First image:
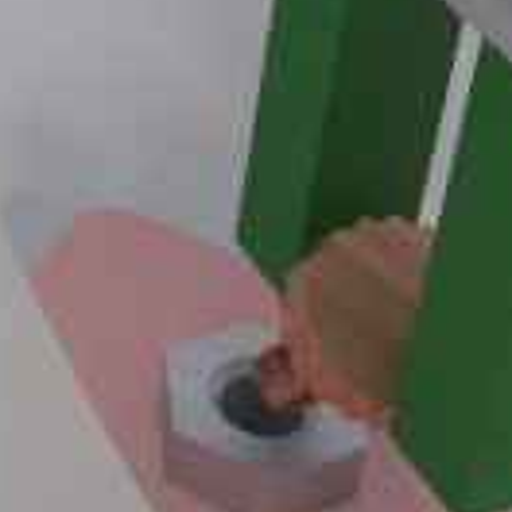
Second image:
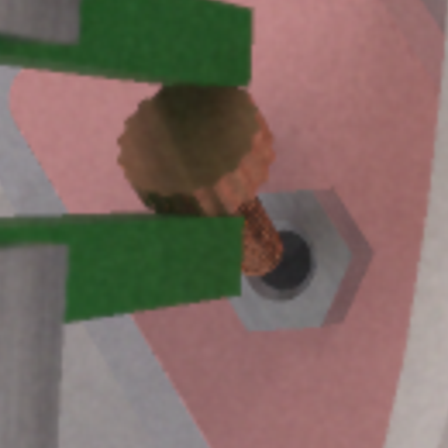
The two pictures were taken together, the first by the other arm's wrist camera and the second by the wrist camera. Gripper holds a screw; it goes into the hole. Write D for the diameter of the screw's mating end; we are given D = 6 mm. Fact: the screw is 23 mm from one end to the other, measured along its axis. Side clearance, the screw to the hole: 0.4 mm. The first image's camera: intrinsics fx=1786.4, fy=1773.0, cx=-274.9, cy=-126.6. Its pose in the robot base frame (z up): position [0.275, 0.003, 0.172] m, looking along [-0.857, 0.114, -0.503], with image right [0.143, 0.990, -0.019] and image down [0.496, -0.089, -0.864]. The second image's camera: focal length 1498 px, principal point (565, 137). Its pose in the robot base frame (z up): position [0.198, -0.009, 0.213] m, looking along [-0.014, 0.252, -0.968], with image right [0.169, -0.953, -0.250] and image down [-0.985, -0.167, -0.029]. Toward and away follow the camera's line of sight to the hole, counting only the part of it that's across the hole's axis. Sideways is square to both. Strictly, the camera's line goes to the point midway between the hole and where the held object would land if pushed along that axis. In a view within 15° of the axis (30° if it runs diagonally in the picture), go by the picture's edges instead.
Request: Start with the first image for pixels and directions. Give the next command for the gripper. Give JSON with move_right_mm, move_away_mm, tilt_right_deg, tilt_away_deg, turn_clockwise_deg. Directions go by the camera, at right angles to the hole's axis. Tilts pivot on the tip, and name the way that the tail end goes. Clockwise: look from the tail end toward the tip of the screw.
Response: {"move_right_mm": -1.5, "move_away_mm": -0.1, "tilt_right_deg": -17, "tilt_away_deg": 29, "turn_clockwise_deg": 0}
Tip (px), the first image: (286, 376)
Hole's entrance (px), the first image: (263, 396)
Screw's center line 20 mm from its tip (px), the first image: (387, 323)
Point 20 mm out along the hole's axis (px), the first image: (297, 212)
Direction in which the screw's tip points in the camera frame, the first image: [-0.08, 0.45, 0.89]
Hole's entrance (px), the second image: (279, 260)
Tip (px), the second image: (258, 253)
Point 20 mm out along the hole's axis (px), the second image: (190, 270)
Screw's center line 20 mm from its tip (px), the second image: (197, 150)
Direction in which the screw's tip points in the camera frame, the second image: [0.13, 0.57, 0.81]
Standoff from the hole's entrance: 2.7 mm
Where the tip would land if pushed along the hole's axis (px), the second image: (269, 252)
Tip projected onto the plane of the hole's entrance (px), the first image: (282, 400)
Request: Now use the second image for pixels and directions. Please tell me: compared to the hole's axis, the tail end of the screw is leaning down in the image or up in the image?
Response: Up
